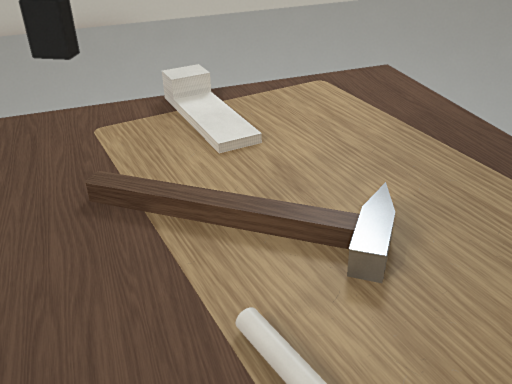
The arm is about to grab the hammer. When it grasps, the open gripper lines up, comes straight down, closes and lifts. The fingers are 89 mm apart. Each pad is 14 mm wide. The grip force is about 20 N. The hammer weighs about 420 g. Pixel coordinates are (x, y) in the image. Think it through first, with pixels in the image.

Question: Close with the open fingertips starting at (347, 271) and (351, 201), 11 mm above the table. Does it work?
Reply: Way in: clear.
The fingers overlap it by 14 mm from their tips.
Width at the pads: 55 mm
Once gripped, the pads press on it about 5° from head-on.
Weight: about 420 g
Center of mass: (350, 230), 13 mm horizontally from the middle of where it's gripped
The pads can hold that.
Answer: Yes.
